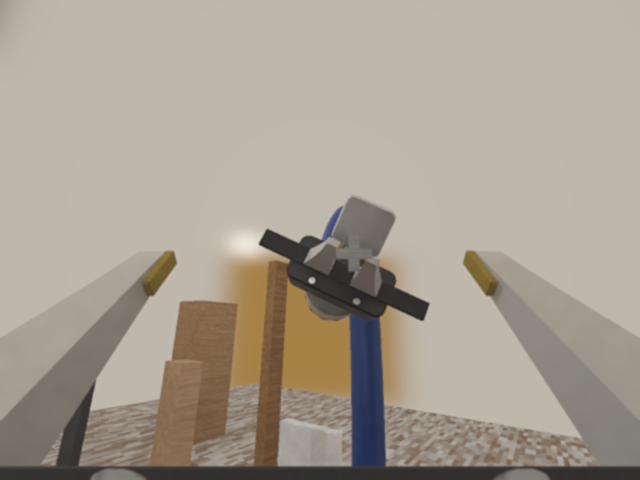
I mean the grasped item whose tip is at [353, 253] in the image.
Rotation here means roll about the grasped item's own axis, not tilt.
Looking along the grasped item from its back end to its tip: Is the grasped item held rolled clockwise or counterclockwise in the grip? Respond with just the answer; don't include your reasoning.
Clockwise
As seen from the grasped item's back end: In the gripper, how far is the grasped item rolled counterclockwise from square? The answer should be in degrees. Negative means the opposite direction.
-24.2
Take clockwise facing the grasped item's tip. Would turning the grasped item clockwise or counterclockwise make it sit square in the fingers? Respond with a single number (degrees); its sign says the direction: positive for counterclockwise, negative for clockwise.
-24.2
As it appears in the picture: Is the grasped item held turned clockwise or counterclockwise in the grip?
Counterclockwise
